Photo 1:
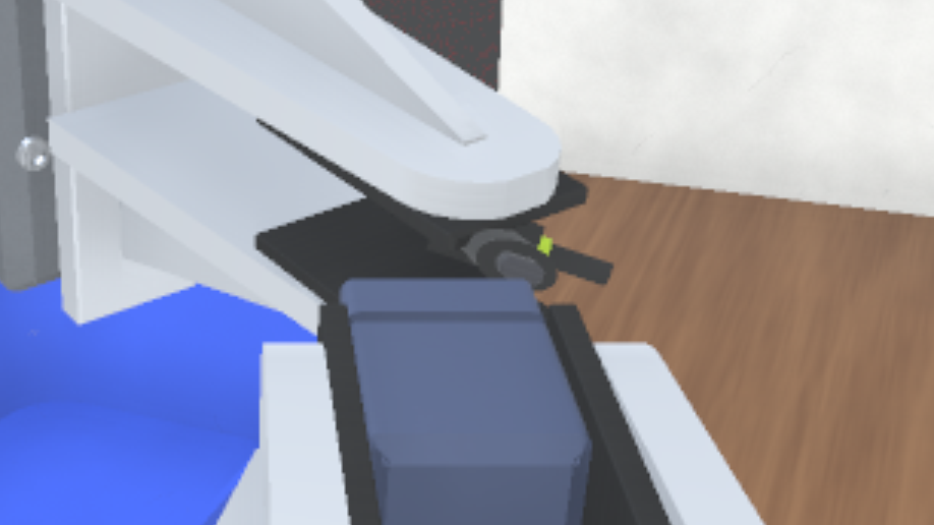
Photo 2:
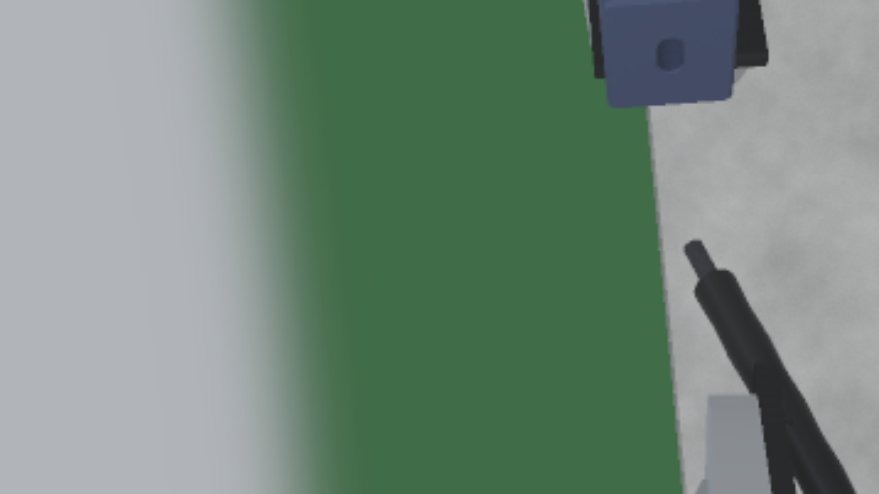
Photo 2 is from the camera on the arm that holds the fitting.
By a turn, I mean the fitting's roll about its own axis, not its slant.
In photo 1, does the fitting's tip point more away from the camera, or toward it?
Toward

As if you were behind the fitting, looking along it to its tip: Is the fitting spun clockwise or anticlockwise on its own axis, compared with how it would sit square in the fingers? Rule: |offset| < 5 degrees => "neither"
Anticlockwise
